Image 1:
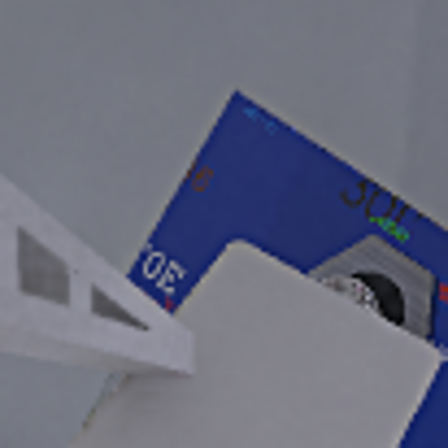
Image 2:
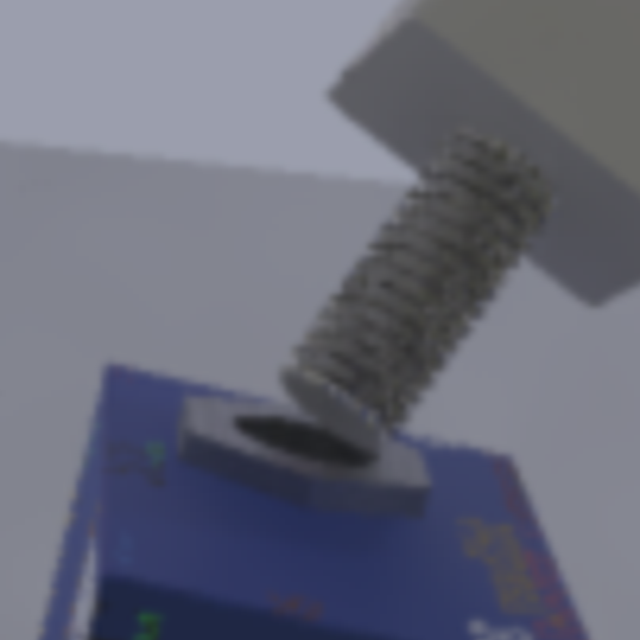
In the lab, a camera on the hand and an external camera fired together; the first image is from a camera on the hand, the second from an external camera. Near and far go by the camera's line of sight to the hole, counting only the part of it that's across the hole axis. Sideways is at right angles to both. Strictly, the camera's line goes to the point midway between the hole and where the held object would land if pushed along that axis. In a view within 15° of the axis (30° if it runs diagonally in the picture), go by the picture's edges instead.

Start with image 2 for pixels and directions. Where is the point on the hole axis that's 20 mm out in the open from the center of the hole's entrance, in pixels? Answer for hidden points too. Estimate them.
[373, 172]

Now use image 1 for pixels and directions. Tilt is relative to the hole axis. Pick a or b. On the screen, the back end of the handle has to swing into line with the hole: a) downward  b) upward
b

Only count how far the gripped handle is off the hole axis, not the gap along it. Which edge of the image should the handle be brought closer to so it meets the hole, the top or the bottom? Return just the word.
top

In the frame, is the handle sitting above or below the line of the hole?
Below

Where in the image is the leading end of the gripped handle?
[344, 310]

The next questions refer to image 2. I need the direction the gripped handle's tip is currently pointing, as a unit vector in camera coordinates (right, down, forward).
[-0.57, 0.76, -0.29]

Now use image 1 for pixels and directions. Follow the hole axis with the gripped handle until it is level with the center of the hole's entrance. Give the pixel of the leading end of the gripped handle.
[352, 314]

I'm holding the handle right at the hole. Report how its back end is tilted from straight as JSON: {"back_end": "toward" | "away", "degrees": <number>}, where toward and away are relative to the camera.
{"back_end": "toward", "degrees": 22.1}

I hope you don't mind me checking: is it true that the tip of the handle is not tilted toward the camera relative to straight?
Yes

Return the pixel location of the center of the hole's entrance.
[365, 313]

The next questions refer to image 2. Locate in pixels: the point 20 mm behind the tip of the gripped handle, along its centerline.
[486, 196]

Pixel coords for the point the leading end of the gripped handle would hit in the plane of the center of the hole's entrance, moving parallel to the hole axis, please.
[321, 448]

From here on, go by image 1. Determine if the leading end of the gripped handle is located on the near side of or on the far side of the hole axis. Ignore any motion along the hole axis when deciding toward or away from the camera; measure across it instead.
Far side

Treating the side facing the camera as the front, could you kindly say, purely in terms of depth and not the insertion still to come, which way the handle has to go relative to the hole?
Toward the front

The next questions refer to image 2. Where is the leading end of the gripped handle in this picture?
[331, 412]

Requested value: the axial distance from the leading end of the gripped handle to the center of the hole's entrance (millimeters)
2.7

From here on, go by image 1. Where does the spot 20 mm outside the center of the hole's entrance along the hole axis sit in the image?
[299, 280]

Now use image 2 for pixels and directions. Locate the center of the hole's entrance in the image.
[305, 440]

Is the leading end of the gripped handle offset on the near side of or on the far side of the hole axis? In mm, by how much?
1.3 mm to the near side
